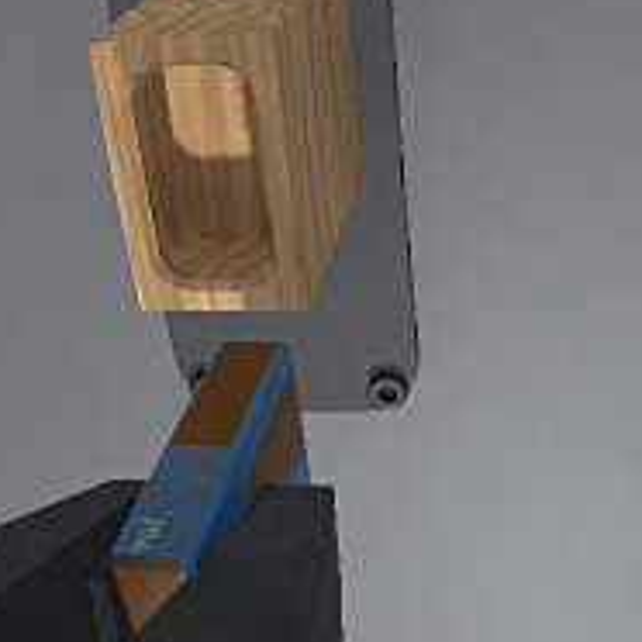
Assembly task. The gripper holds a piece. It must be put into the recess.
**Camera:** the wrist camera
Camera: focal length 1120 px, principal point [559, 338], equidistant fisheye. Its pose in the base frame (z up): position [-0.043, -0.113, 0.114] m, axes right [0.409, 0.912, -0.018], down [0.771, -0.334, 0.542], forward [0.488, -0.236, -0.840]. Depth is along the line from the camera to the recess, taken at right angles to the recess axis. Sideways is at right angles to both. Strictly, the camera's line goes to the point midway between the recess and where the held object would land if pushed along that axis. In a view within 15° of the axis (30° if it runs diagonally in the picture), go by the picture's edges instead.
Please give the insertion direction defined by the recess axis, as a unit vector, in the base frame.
[0.00, 0.00, -1.00]

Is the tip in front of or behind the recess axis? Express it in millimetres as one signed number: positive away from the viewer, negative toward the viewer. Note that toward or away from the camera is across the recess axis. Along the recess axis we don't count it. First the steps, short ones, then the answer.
Tip at [269, 416], recess at [199, 181]
Gap along the axis ≈ 11.2 mm
Pushed straight in, it lands at [289, 364]
Its miss has a component of 121.3 px away from the viewer
Scale that way ≈ 6.79 px/mm
Offset = 121.3 / 6.79 = 17.9 mm
So: 17.9

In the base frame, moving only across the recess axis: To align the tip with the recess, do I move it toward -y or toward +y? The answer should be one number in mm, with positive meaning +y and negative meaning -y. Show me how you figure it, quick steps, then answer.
Move to the right ≈ -20.1 mm, along [0.83, 0.56, 0.00]
Move away from the viewer ≈ -17.9 mm, along [0.56, -0.83, 0.00]
y: -20.1 × 0.56 + -17.9 × -0.83 = 3.6 mm
So: 3.6

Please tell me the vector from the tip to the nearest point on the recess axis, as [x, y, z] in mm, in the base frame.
[-26.7, 3.4, 0.0]

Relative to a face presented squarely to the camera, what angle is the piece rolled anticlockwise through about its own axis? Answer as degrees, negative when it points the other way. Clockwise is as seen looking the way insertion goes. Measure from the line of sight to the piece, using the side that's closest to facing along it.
27

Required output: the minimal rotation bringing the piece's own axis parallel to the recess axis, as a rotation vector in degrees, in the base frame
[0, 2, 0]
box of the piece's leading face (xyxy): [229, 344, 306, 484]
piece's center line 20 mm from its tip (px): [223, 524]
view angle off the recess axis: 31°
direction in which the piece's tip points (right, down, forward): [0.04, -0.52, 0.86]
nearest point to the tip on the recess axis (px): [169, 224]
